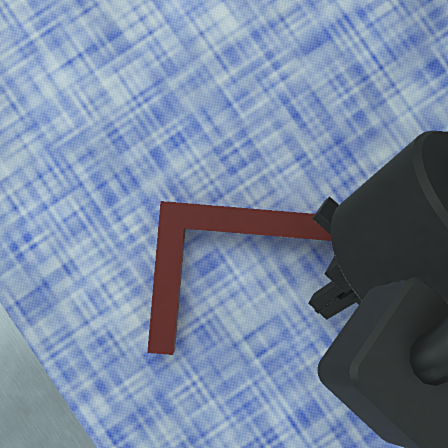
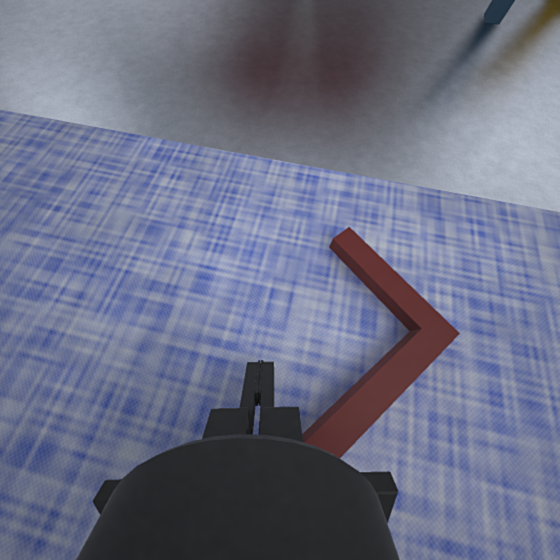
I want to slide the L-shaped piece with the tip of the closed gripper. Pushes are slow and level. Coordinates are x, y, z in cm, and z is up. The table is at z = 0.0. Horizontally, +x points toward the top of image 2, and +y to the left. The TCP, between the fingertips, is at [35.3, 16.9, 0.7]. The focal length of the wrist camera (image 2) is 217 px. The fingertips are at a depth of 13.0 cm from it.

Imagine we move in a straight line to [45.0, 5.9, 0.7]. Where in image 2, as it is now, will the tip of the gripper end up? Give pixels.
[410, 228]

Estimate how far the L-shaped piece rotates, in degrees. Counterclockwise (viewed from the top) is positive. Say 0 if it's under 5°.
-24

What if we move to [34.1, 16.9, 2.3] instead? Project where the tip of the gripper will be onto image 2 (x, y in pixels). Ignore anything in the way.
[258, 390]

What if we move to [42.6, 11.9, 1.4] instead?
[335, 251]
